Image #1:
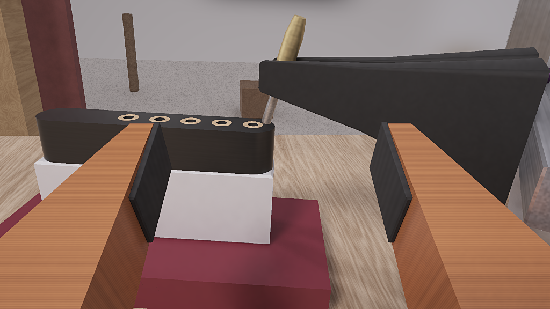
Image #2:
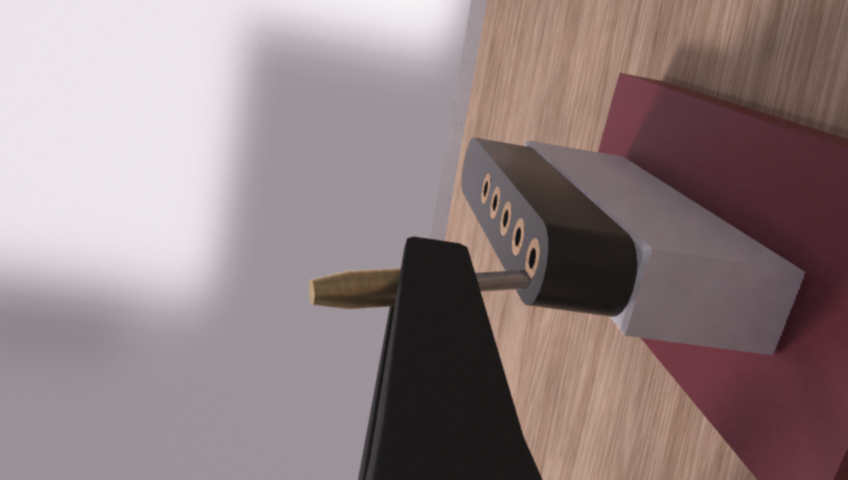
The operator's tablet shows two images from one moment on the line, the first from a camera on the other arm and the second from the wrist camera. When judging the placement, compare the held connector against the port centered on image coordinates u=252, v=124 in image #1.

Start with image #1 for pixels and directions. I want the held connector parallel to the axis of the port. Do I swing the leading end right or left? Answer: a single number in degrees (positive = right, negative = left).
14
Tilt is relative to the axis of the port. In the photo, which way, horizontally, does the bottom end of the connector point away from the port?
Left
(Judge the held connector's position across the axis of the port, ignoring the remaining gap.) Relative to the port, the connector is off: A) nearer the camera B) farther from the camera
A
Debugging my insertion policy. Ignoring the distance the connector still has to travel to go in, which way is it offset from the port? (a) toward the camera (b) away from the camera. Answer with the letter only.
a
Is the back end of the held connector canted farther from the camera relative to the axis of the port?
No
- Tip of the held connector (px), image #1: (265, 123)
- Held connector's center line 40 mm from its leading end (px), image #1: (295, 32)
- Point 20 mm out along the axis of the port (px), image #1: (254, 79)
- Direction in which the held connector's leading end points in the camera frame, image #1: [-0.29, 0.83, 0.47]
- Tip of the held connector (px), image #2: (527, 279)
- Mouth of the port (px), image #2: (532, 258)
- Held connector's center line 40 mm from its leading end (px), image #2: (341, 290)
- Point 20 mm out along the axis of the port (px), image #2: (442, 245)
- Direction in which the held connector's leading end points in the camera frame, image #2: [0.93, -0.03, 0.35]
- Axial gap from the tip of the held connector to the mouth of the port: 2 mm
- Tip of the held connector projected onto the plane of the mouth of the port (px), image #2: (535, 280)
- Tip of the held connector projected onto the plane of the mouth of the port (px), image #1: (265, 127)
